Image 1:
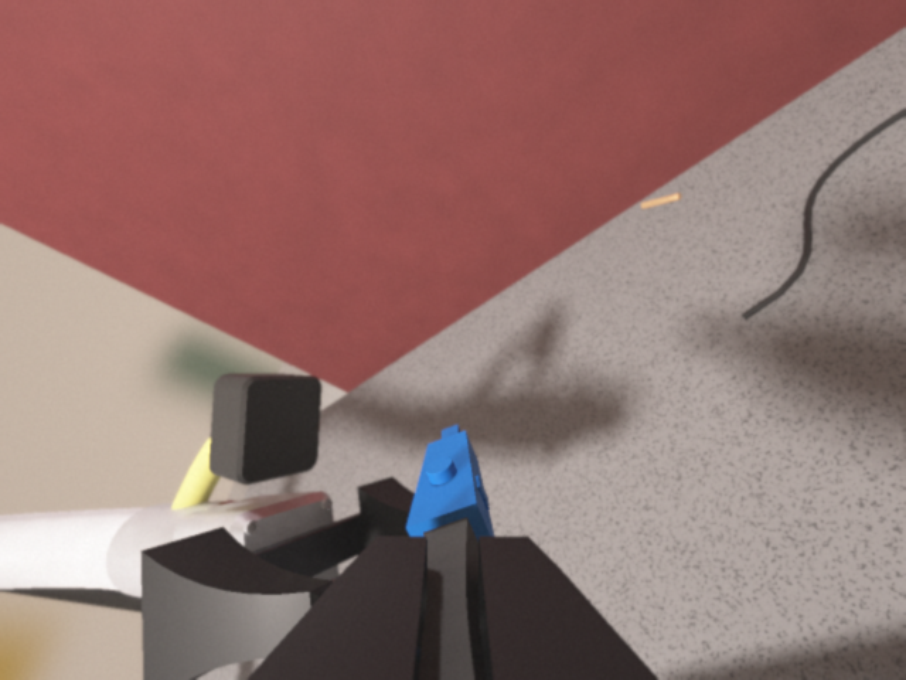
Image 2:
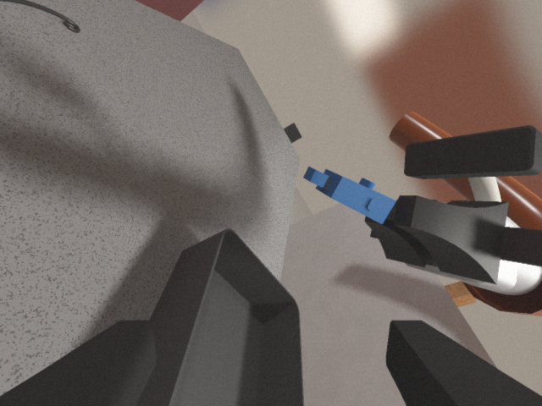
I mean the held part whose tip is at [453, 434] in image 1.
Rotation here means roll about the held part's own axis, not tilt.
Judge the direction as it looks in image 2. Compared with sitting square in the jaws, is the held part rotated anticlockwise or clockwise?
Clockwise
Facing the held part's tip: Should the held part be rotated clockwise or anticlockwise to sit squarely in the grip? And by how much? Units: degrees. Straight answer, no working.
Anticlockwise, 22°
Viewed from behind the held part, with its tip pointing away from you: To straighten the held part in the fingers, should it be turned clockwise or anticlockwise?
Clockwise
